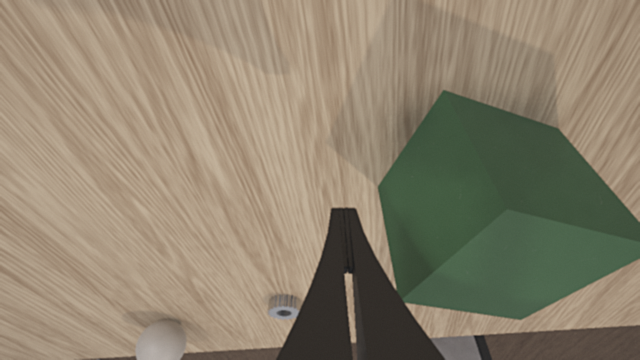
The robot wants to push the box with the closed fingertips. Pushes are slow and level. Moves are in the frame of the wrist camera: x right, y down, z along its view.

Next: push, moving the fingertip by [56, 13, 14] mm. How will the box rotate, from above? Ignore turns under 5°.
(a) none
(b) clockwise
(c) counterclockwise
a

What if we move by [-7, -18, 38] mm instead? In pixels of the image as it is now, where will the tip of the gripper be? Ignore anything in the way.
[322, 165]

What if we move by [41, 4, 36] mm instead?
[422, 212]

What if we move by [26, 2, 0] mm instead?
[415, 216]

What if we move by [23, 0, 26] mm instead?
[390, 205]

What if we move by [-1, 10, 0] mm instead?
[340, 238]

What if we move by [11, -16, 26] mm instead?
[363, 170]

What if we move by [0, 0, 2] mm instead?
[342, 209]
